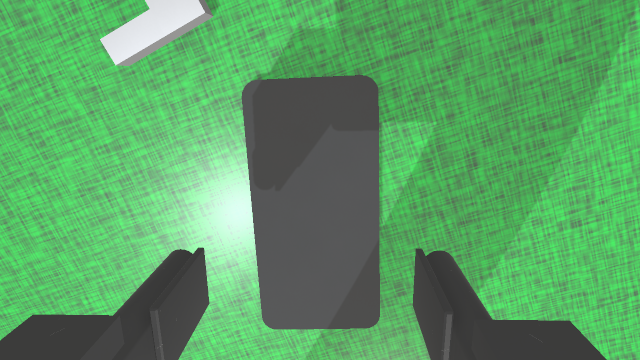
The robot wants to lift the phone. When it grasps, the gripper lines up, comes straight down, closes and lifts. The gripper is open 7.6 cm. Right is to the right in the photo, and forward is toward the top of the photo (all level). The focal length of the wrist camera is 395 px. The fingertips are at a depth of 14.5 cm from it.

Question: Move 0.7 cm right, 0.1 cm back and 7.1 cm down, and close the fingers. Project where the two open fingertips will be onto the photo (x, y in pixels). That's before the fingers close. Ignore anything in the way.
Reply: [260, 213] and [401, 213]

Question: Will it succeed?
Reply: No
